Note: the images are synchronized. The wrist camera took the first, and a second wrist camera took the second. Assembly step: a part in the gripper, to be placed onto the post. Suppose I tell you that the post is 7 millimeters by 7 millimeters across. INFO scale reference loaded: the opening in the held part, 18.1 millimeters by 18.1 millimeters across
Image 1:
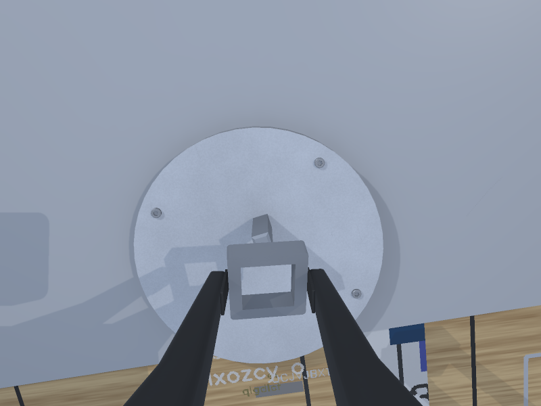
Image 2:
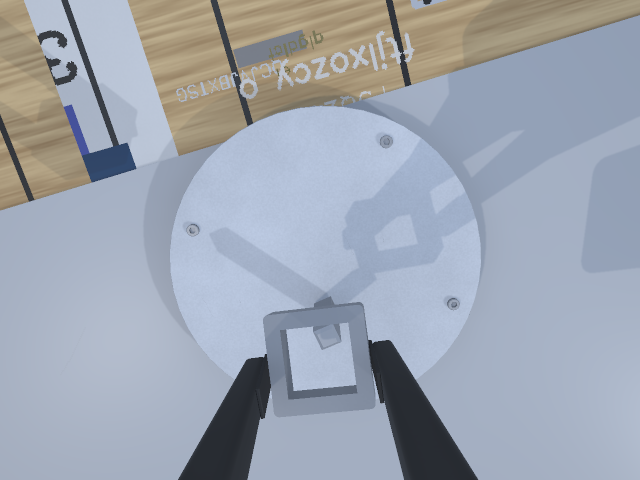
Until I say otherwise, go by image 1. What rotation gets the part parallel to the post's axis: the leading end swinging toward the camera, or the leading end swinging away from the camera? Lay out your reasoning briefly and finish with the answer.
Leading end at (266, 273)
10 mm back along its center line: (269, 291)
If it were straight, that would be at (266, 285)
The difference has a component of 6.9 px away from the camera
At about 2.77 px/mm, that's 6.9 / 2.77 = 2.5 mm
Its back end leans asin(2.5 / 10) = 14° that way, so its leading end points toward the camera
So: away

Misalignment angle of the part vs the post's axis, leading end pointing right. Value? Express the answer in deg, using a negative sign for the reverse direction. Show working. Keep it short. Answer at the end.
Leading end at (266, 273)
10 mm back along its center line: (269, 291)
If it were straight, that would be at (266, 285)
The difference has a component of 2.7 px right
At about 3.0 px/mm, that's 2.7 / 3.0 = 0.9 mm
Its back end leans asin(0.9 / 10) = 5° that way, so its leading end points left
So: -5

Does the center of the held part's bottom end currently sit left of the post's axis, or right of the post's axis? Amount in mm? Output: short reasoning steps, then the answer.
Leading end at (266, 273), post at (262, 243)
Gap along the axis ≈ 20.2 mm
Pushed straight on, it lands at (265, 253)
Its miss has a component of 3.5 px right
Scale that way ≈ 2.5 px/mm
Offset = 3.5 / 2.5 = 1.4 mm
So: right, 1.4 mm

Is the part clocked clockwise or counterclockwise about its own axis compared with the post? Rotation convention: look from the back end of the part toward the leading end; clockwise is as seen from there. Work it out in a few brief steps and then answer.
Across its leading end, its midline runs from (228, 275) to (303, 270)
Matched to the post, that would run from (230, 284) to (302, 262)
So it's rolled about 16° clockwise
So: clockwise

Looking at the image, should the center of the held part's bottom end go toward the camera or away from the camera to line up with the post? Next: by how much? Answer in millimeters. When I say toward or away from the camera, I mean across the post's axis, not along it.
toward, 4.2 mm

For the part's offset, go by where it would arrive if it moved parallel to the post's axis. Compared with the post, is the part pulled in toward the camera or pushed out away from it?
Pushed out
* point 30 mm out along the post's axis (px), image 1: (262, 273)
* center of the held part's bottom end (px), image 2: (321, 354)
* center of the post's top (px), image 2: (327, 338)
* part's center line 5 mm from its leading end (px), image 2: (319, 359)
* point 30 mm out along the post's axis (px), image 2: (329, 386)
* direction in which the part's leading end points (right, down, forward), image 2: [0.12, 0.04, 0.99]
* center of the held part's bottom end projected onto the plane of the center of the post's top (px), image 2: (321, 326)
